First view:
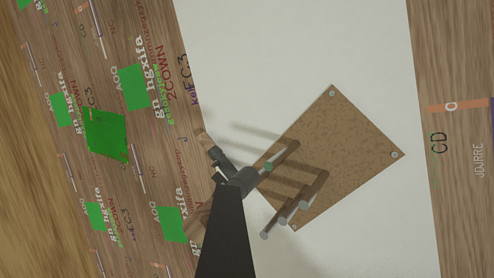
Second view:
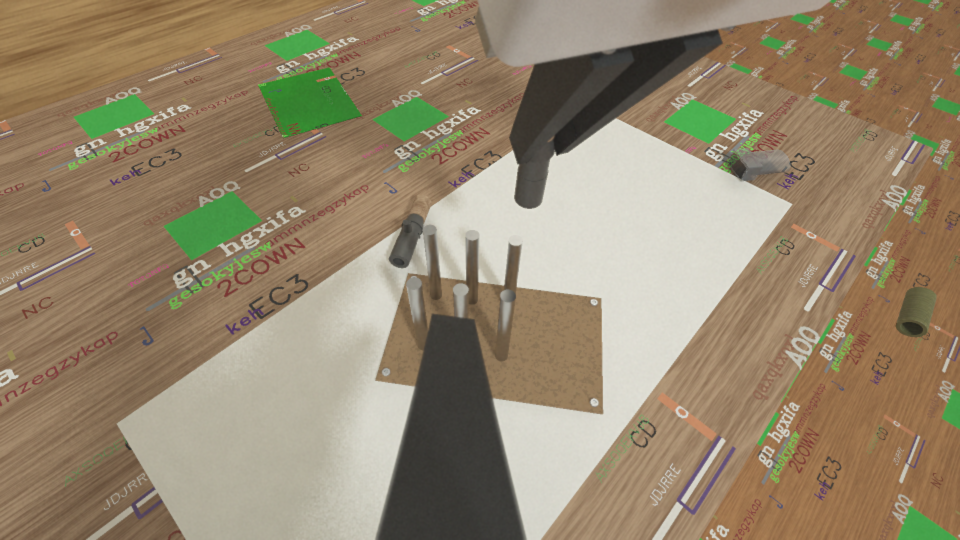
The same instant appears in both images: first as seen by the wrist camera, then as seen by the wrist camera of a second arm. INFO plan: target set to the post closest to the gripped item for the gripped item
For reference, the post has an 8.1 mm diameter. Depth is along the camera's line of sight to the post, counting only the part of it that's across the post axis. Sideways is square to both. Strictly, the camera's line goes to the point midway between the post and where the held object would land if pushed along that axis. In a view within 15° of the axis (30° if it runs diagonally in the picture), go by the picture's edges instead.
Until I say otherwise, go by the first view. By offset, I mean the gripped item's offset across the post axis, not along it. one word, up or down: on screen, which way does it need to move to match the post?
down

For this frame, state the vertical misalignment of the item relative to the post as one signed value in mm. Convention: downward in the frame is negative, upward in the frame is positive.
+2.5 mm

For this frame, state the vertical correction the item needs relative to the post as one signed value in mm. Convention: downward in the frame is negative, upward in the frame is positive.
-2.5 mm

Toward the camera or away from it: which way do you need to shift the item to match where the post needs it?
Away

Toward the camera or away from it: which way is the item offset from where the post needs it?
Toward

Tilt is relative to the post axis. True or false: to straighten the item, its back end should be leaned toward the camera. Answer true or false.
false

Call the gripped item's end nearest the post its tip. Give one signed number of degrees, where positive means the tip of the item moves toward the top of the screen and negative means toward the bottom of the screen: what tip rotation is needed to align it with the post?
-4.2

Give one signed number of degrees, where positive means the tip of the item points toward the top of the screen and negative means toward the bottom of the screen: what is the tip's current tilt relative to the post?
4.2
